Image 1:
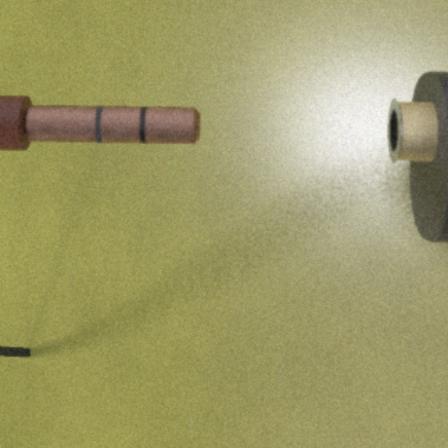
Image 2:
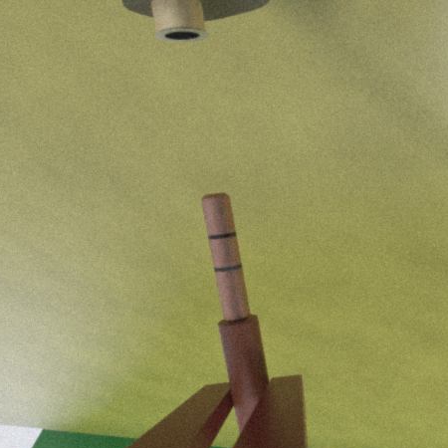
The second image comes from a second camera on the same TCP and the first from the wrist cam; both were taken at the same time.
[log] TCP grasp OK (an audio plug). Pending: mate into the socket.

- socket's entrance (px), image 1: (394, 130)
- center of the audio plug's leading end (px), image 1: (199, 125)
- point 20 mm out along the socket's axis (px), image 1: (274, 126)
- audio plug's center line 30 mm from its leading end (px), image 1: (26, 123)
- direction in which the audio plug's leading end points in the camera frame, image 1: [1.00, 0.01, -0.03]
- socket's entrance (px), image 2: (182, 35)
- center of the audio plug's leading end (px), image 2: (214, 193)
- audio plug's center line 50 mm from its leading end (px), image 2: (252, 396)
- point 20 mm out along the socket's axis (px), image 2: (199, 135)
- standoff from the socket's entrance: 32.7 mm
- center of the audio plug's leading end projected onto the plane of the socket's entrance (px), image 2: (186, 35)
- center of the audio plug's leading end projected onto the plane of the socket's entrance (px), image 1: (392, 132)
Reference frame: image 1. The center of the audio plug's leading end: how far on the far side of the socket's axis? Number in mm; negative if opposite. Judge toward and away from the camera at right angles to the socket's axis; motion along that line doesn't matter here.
1.0
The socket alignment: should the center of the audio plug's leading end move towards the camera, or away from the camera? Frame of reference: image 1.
towards
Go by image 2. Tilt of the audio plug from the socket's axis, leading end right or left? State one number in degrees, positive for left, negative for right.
1
